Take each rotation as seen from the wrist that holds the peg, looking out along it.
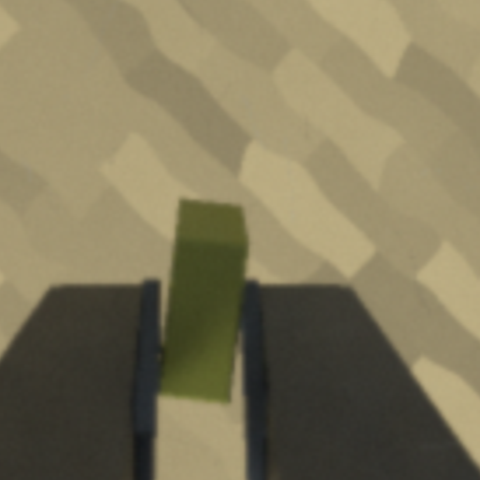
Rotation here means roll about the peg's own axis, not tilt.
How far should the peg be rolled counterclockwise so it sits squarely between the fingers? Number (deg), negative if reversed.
7
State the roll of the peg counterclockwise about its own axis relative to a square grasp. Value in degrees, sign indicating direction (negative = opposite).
-7
